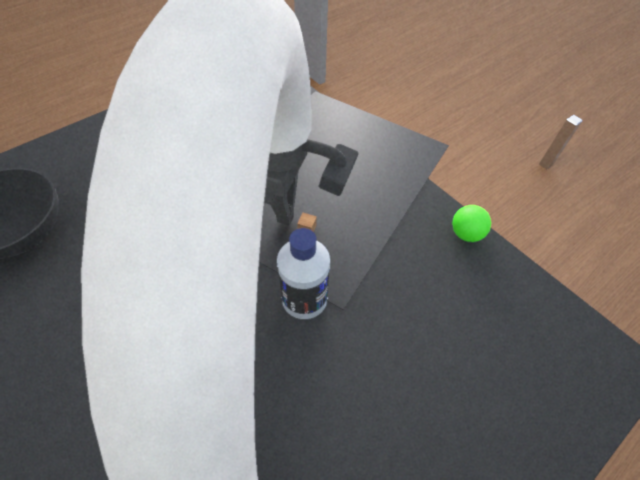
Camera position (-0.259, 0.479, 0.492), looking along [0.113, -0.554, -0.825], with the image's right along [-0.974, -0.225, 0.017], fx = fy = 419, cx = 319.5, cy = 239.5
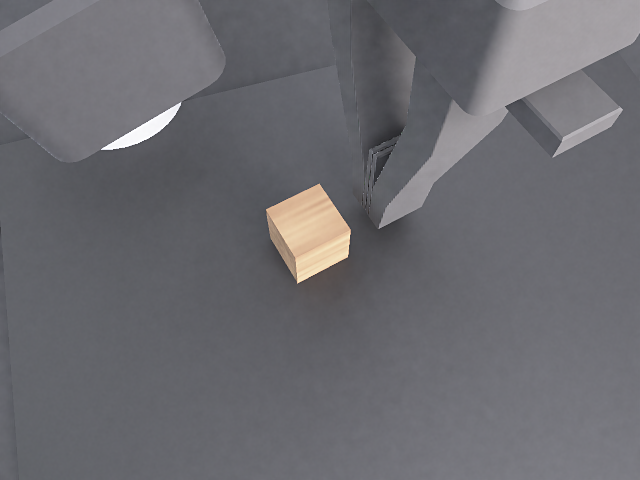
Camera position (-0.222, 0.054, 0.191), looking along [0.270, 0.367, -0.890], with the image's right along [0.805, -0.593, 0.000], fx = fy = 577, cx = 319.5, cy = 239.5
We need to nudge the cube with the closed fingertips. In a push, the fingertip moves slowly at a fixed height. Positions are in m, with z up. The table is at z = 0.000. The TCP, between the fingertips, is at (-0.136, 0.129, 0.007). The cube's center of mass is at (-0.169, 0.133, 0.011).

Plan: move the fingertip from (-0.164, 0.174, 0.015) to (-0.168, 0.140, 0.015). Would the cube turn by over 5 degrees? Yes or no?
No
